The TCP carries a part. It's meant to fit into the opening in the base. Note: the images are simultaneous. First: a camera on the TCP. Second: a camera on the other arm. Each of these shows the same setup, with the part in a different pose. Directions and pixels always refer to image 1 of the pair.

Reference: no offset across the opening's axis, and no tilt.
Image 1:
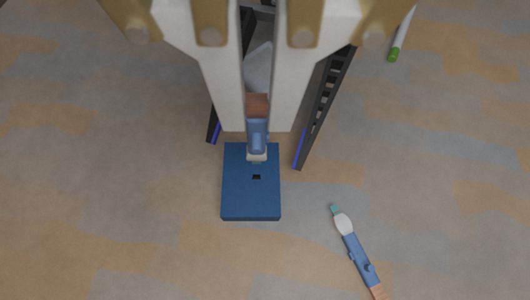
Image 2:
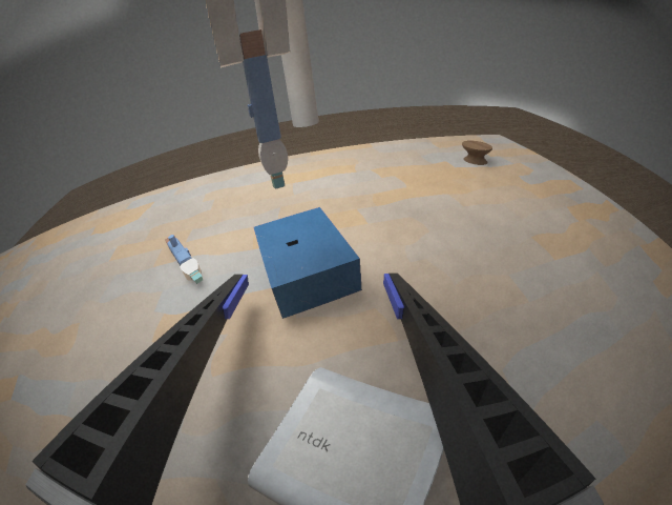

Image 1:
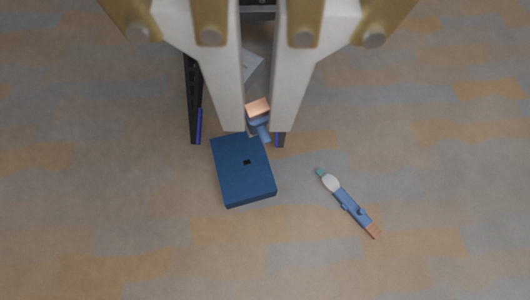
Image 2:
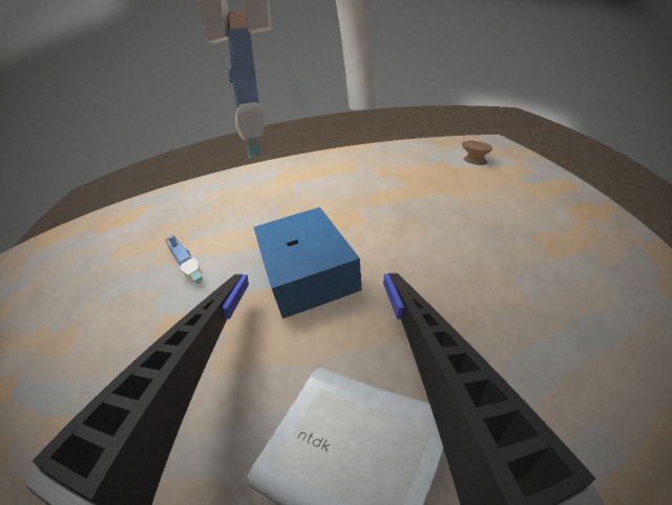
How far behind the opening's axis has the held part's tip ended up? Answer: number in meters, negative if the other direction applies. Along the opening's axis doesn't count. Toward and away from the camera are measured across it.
0.0030
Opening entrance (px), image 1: (246, 162)
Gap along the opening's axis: 0.0473 m

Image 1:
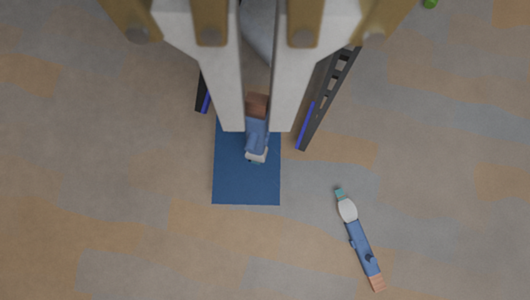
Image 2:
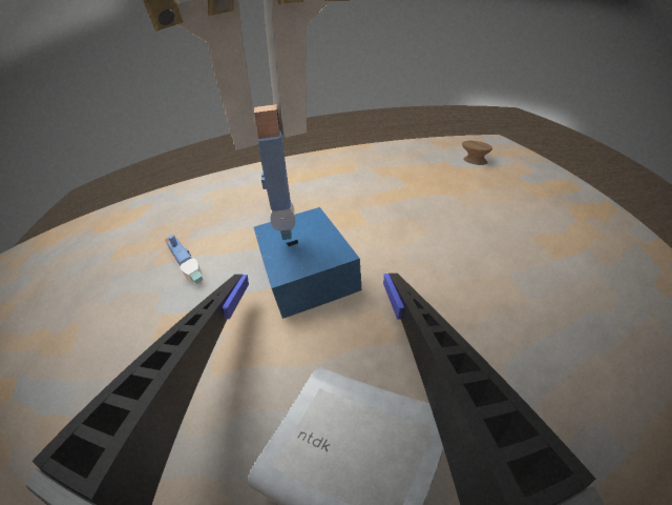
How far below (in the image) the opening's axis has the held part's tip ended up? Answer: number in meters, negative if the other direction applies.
0.0022
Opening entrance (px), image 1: (253, 158)
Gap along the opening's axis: 0.0029 m

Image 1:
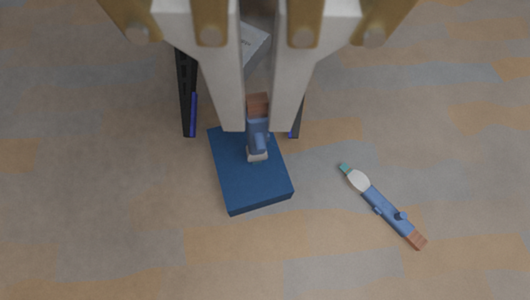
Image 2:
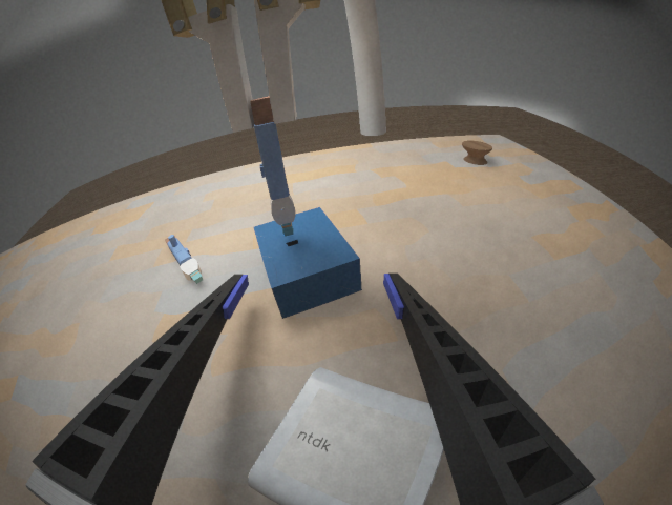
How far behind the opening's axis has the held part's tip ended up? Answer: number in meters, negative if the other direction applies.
-0.0044
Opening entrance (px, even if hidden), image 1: (254, 156)
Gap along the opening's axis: 0.0029 m

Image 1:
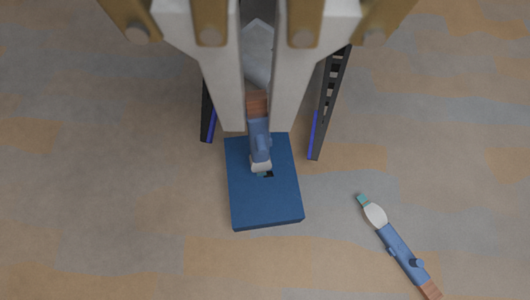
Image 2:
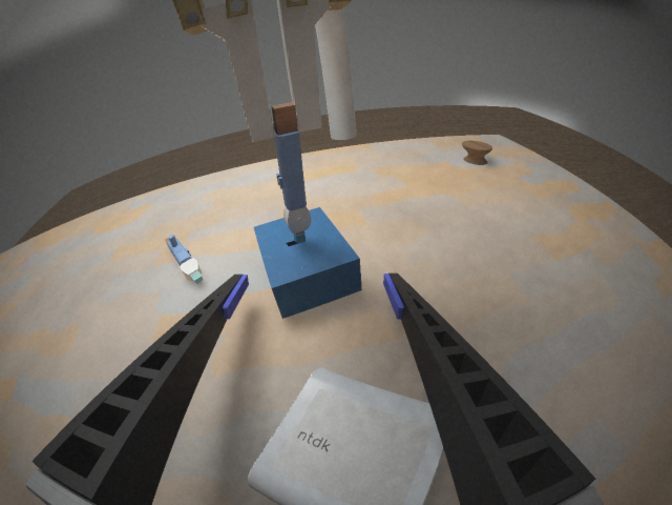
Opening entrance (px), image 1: (268, 174)
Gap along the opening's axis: 0.0004 m

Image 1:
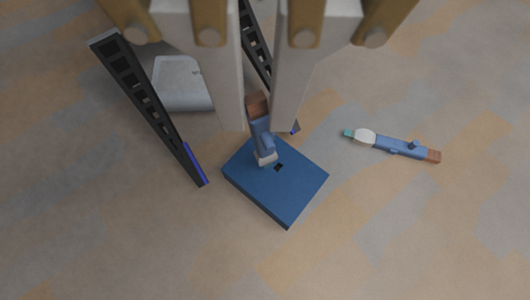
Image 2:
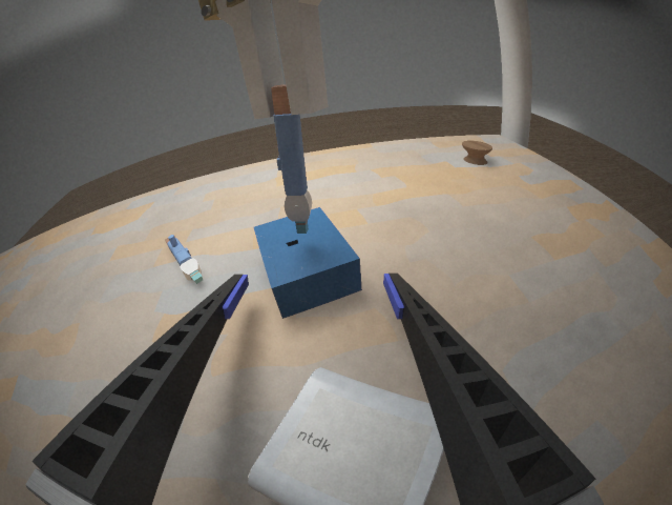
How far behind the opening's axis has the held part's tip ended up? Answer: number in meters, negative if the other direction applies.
-0.0021
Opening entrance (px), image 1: (278, 166)
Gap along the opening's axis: 0.0073 m
